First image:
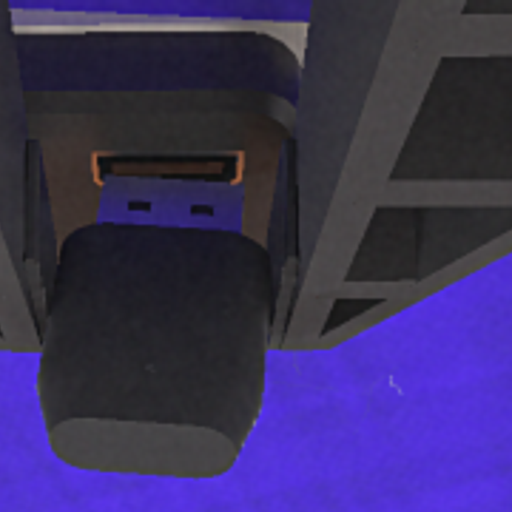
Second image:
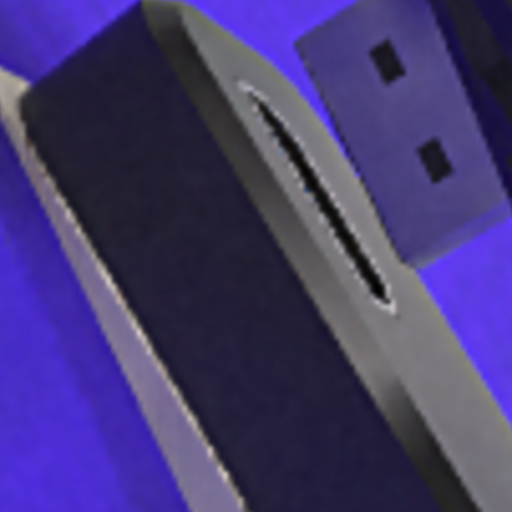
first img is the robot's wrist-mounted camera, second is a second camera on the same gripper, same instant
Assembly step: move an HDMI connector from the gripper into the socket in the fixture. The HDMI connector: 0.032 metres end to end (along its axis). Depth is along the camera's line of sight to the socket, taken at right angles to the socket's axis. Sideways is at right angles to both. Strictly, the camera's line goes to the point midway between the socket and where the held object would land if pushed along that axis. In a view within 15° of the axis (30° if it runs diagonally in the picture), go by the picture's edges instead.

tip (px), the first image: [174, 195]
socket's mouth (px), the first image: [167, 174]
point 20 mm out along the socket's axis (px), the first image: [168, 321]
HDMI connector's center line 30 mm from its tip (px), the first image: [144, 430]
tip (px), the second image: [359, 162]
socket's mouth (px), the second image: [323, 202]
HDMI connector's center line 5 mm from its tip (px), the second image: [435, 115]
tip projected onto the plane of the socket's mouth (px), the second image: [318, 193]
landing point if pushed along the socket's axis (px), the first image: [174, 176]

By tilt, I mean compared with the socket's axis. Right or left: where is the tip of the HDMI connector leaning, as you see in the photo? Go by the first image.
right

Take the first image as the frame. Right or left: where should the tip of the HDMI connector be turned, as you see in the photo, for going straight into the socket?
left
